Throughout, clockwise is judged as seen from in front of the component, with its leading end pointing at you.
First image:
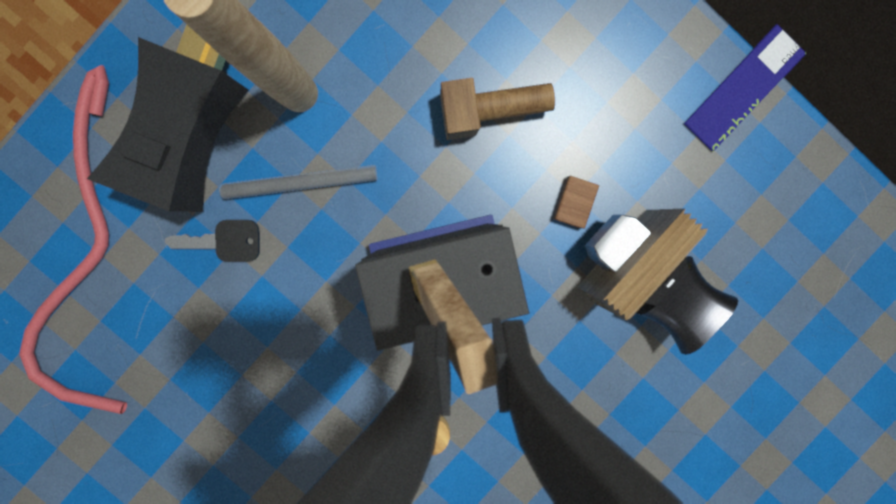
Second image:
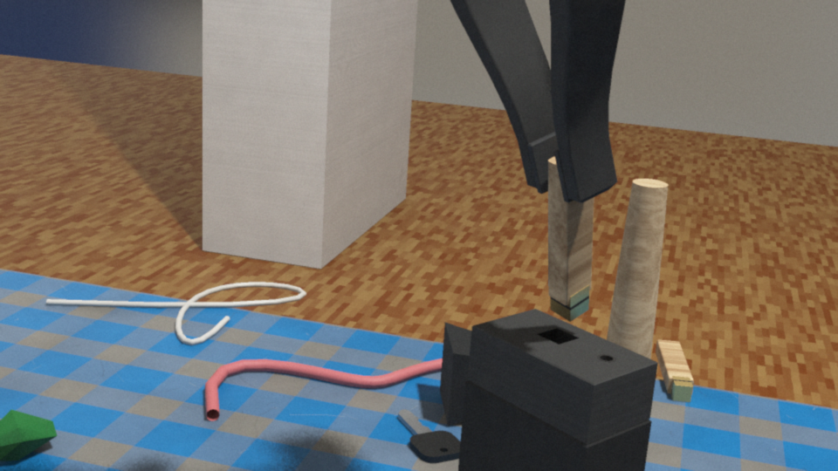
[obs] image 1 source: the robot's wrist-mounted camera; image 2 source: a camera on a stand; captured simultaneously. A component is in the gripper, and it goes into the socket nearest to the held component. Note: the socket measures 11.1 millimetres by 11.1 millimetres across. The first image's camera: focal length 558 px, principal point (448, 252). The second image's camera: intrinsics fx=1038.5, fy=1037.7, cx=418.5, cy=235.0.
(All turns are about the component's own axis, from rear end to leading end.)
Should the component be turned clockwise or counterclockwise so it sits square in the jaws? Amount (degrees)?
Counterclockwise, 8°
